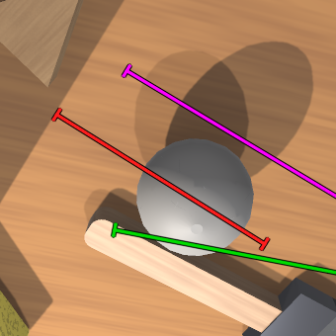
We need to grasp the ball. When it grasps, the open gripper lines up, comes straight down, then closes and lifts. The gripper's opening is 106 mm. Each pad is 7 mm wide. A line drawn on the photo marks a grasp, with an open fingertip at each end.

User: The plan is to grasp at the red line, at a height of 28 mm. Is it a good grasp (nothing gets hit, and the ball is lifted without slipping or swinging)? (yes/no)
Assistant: yes
